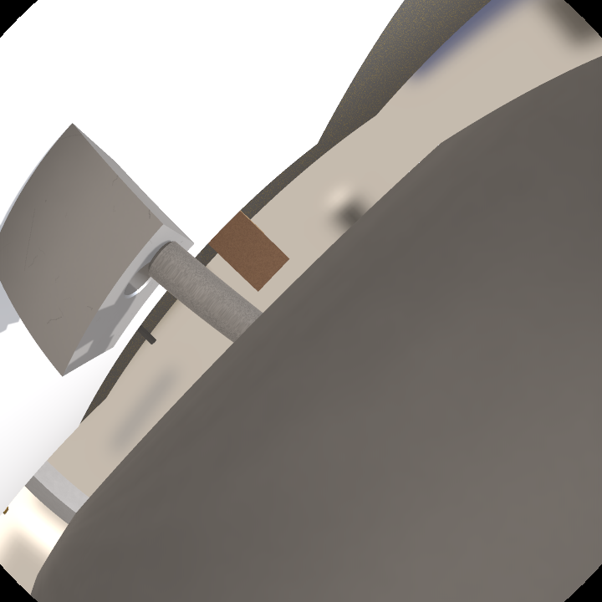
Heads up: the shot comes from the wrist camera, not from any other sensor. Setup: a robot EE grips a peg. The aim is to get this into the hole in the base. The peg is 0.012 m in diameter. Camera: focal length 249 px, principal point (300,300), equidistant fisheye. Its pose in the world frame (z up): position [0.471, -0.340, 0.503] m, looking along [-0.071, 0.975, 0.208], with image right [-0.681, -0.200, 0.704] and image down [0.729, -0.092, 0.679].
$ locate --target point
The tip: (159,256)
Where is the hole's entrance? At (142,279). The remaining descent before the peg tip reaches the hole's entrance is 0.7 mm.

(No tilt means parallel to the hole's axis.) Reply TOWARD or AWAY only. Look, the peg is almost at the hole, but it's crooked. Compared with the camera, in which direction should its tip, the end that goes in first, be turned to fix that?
AWAY
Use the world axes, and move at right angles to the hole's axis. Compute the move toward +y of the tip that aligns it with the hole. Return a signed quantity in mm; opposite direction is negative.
3.0
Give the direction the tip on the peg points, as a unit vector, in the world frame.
[0.07, -0.08, -0.99]
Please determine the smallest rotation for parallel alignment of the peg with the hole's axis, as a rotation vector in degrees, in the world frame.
[5, 4, 0]
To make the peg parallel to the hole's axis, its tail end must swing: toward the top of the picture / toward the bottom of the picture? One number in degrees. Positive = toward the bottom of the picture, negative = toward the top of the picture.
5
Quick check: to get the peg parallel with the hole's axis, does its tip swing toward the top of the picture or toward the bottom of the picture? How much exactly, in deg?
5° up
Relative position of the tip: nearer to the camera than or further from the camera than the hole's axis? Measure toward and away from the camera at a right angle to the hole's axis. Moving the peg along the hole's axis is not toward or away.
Nearer
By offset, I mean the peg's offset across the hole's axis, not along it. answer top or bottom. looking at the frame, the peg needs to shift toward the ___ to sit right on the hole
bottom
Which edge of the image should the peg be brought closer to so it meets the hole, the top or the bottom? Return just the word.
bottom
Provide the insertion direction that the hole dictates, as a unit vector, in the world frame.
[0.00, 0.00, -1.00]
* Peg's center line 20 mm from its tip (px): (213,300)
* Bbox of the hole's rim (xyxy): [125, 261, 158, 296]
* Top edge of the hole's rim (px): (158,262)
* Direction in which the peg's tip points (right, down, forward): [-0.73, -0.61, -0.29]
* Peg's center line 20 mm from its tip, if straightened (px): (209,305)
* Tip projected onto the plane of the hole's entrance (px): (158,254)
